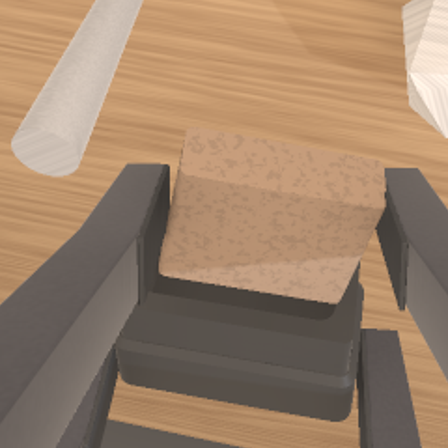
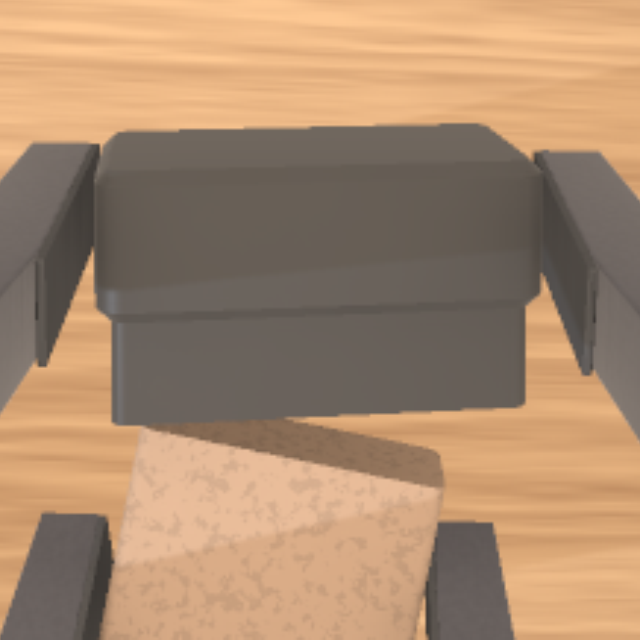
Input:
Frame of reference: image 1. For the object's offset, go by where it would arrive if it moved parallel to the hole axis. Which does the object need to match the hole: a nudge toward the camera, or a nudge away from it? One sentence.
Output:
It needs a nudge away from the camera.

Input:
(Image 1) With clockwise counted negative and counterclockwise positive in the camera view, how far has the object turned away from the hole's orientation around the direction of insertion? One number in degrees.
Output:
+7°

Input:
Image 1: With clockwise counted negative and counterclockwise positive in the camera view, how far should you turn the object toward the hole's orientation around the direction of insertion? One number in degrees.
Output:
-7°

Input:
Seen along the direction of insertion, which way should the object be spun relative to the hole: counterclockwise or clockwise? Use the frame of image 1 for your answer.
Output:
It should be spun clockwise.

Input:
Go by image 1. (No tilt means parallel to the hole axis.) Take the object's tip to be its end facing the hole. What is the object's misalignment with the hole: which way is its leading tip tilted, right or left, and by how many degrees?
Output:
Left, 11 degrees

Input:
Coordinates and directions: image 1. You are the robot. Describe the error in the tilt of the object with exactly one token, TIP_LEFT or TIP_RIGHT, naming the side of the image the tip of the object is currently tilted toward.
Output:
TIP_LEFT

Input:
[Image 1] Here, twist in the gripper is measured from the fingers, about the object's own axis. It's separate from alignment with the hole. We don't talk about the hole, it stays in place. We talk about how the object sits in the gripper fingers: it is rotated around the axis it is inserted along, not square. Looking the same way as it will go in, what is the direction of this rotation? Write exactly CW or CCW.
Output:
CW

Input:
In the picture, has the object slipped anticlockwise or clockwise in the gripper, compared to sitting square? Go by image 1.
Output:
clockwise

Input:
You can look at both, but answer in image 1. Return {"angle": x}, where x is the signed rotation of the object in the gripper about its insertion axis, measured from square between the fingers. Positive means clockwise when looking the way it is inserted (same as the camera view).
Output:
{"angle": 2}

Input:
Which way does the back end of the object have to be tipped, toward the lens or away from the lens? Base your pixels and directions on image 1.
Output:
Away from the lens

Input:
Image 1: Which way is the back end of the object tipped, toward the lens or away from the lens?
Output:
Toward the lens

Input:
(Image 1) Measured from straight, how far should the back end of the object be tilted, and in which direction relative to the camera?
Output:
2°, away from the camera

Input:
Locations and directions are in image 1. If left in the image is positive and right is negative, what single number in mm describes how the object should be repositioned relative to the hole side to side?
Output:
+2 mm

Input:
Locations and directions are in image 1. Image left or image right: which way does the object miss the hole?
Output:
Image right

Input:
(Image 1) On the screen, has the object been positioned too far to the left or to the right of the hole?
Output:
It has been positioned too far to the right.
